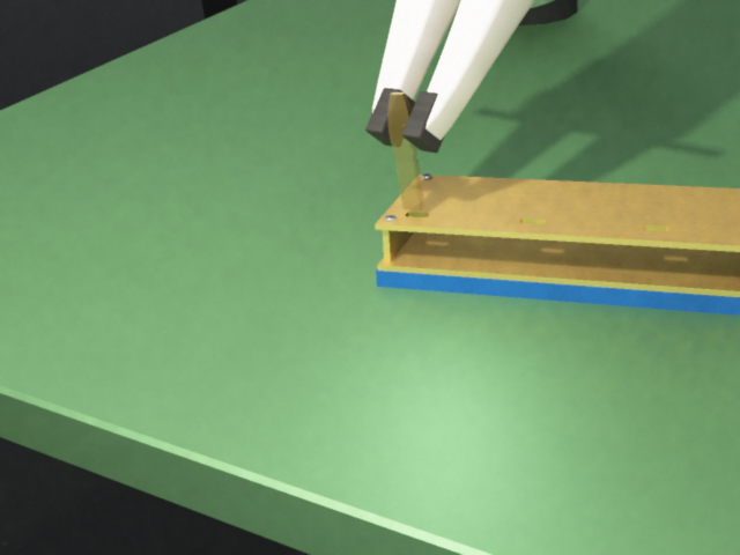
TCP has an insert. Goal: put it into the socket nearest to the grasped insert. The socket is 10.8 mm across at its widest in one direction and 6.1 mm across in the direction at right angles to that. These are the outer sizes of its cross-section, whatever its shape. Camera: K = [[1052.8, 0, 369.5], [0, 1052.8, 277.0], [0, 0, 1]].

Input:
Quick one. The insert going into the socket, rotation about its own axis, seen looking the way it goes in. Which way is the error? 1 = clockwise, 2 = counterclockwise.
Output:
1

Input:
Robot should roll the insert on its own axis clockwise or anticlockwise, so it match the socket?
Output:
anticlockwise

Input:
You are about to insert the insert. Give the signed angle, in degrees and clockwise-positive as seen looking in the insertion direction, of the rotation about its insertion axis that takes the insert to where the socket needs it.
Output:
-13°

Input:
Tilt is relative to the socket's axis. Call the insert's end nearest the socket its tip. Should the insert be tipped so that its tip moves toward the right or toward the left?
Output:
Its tip should move toward the left.

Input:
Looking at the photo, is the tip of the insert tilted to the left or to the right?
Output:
To the right.

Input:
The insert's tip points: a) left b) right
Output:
b

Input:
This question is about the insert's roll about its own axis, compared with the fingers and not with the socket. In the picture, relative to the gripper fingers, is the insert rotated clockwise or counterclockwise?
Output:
It's rotated counterclockwise.

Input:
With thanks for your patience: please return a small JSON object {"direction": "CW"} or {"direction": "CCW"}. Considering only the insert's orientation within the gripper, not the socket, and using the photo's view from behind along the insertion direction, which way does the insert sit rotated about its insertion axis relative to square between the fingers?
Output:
{"direction": "CCW"}

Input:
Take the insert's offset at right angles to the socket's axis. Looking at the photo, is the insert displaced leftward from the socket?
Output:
Yes
